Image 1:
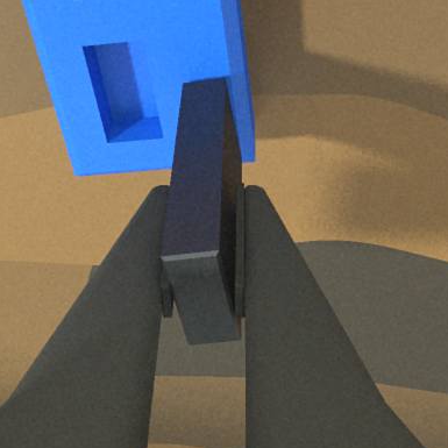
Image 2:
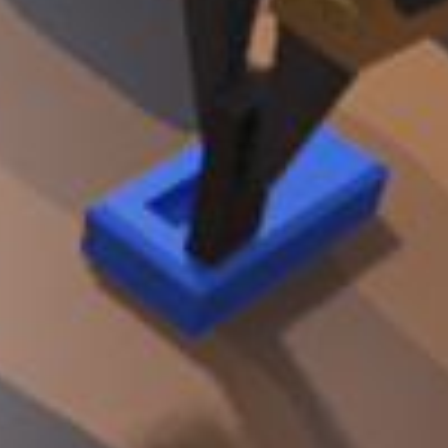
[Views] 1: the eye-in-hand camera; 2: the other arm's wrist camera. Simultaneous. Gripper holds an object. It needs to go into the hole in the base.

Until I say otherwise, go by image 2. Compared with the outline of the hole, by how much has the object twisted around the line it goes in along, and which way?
Anticlockwise, 3°.

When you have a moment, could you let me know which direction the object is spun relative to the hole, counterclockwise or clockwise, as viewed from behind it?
Counterclockwise

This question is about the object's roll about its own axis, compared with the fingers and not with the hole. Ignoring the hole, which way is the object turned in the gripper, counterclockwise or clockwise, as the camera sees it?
It's turned counterclockwise in the gripper.

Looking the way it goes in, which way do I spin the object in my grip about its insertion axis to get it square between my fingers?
Clockwise

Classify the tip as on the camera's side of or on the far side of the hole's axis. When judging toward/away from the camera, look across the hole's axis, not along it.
Camera's side

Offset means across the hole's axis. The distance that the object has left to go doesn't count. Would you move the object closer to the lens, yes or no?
No
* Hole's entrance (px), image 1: (124,94)
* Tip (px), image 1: (213,119)
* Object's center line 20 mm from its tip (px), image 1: (207,211)
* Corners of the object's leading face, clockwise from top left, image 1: (182,81), (225,75), (241,155), (202,160)
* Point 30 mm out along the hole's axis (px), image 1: (88,241)
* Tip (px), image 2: (221,243)
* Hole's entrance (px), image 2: (190,197)
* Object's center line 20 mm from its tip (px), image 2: (239,157)
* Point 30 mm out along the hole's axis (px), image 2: (214,67)
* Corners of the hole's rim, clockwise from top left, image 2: (141,204), (203,167), (238,190), (176,229)
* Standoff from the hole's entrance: 0.7 mm
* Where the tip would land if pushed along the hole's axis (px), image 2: (221,246)
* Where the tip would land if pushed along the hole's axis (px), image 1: (213,116)

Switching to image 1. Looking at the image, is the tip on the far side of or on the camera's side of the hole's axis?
Far side

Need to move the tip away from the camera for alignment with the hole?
No
